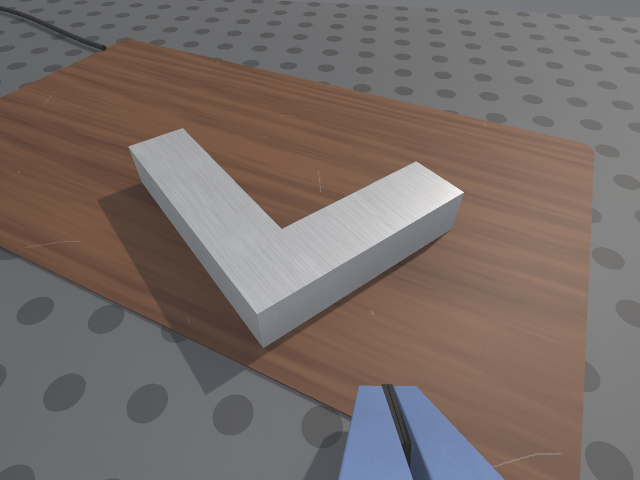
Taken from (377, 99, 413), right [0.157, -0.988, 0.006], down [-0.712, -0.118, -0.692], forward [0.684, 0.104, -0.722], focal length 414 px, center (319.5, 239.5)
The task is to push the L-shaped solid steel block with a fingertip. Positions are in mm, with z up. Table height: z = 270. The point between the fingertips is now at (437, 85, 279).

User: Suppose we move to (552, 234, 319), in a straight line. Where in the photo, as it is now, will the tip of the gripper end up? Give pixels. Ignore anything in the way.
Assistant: (102, 85)

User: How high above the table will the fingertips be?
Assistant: 49 mm

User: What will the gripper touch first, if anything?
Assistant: The L-shaped solid steel block

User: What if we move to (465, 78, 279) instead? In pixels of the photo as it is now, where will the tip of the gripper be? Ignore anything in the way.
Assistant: (408, 325)
